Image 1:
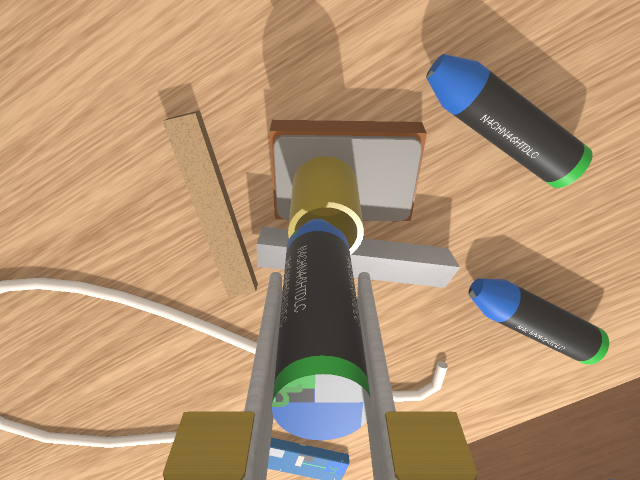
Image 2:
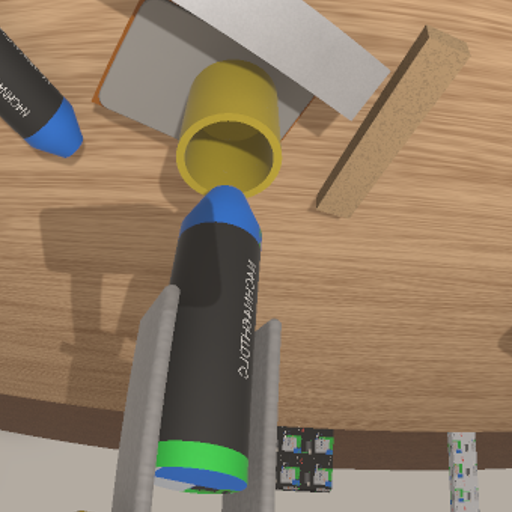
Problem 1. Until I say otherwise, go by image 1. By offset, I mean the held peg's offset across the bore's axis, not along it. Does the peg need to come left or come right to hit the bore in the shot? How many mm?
Right, 3.4 mm
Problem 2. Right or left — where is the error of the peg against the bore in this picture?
Left
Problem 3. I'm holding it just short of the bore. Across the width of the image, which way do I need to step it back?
To the right.
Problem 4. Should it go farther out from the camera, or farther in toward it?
Farther out from the camera, 7.7 mm.
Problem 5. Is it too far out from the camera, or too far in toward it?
Too far in toward the camera, 7.7 mm.
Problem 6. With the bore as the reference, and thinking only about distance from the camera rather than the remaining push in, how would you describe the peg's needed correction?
Further from the camera
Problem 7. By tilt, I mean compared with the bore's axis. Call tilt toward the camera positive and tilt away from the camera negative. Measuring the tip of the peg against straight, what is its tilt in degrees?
-8°
